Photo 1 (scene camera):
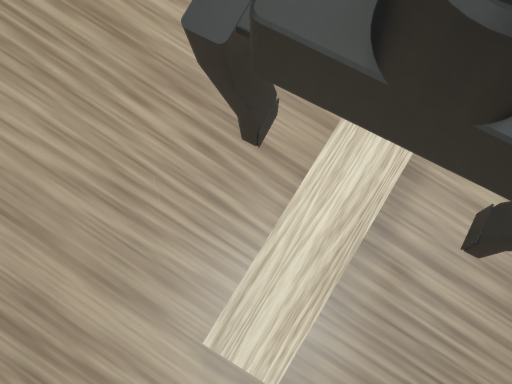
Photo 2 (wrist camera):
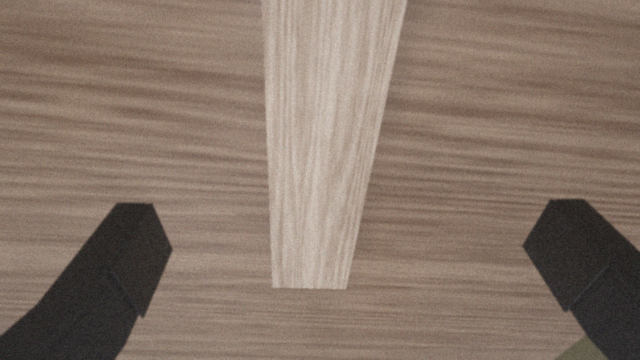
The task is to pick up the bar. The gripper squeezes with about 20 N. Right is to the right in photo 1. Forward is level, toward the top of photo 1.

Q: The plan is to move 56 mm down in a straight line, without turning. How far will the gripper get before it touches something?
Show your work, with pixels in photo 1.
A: Path of the gripper's tip: (366, 180) to (349, 205)
Height above the table: 77 mm to 21 mm
Nothing is in the way.
Answer: All the way
